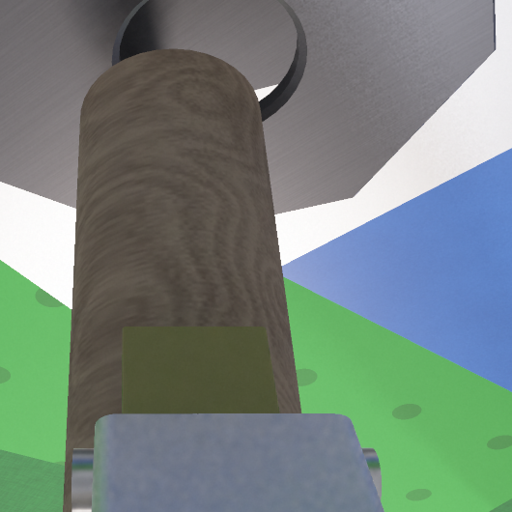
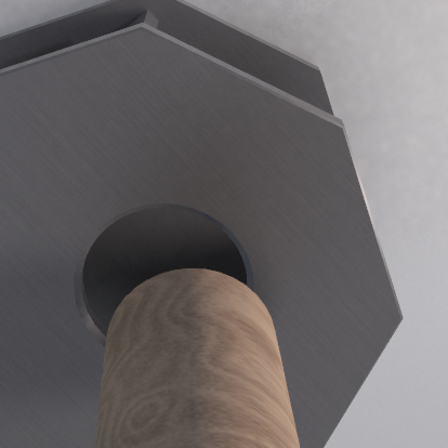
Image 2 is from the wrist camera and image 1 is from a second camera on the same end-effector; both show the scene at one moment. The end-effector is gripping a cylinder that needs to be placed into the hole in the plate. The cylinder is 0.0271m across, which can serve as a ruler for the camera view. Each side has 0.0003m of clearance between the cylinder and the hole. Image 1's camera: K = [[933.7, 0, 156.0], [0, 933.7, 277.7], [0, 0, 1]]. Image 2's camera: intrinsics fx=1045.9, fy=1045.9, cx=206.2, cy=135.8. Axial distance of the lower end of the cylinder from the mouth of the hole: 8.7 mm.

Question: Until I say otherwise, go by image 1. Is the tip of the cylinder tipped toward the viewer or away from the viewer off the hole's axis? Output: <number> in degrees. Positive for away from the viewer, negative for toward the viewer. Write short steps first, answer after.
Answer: Tip at (170, 122)
30 mm back along its center line: (177, 278)
If it were straight, that would be at (177, 272)
The difference has a component of 5.7 px away from the viewer
At about 5.06 px/mm, that's 5.7 / 5.06 = 1.1 mm
Its rear end leans asin(1.1 / 30) = 2° that way, so its tip points toward the viewer
Final answer: -2
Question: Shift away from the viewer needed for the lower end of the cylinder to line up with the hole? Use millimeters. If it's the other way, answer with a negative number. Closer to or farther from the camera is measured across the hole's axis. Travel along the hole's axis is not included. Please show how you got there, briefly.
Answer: Image 1: tip at (170, 122), hole at (209, 62)
Image 2: tip at (191, 346), hole at (164, 288)
Let g be the gap along the axis, d the offset away from image 1's camera, and s the offset to the right in image 1
s ≈ -6.5 mm
In image 1 it looks 8.1 mm out along the axis: 0.59 g + 0.8 d + 0.03 s = 8.1
In image 2 it looks 5.2 mm across the axis (right is positive): 0.98 d - 0.21 s = 5.2
Solving: g = 8.8 mm, d = 3.9 mm
Final answer: -3.9
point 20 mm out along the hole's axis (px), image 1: (217, 149)
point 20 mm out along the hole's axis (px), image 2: (158, 347)
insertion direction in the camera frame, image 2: [0.00, -0.30, 0.96]
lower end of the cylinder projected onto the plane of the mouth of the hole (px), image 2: (192, 321)
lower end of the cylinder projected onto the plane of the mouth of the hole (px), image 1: (168, 86)
